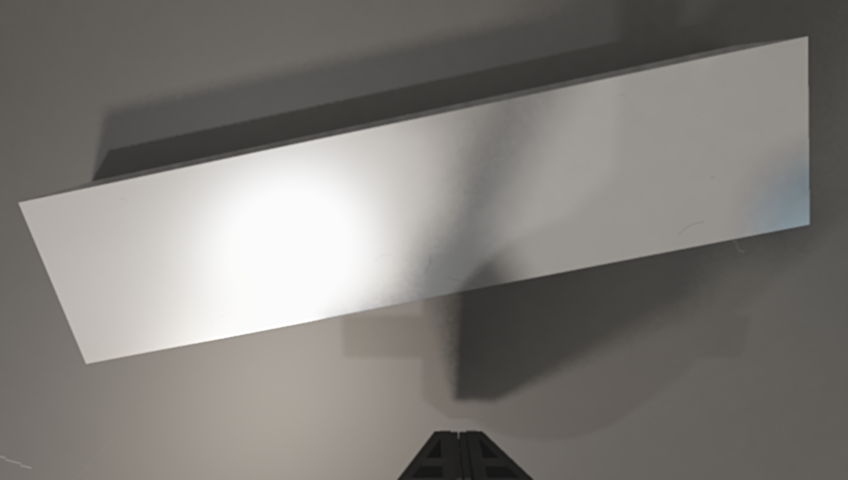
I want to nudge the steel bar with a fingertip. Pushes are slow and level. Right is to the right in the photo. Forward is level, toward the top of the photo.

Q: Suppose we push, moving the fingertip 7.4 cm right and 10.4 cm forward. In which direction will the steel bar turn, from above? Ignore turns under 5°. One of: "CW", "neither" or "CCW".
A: CCW

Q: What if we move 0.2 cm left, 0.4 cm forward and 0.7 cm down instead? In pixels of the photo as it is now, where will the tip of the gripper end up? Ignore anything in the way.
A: (450, 424)

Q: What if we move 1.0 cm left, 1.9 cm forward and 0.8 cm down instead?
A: (422, 377)

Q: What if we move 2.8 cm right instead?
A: (558, 452)

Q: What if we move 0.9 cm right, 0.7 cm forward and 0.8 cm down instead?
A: (487, 415)
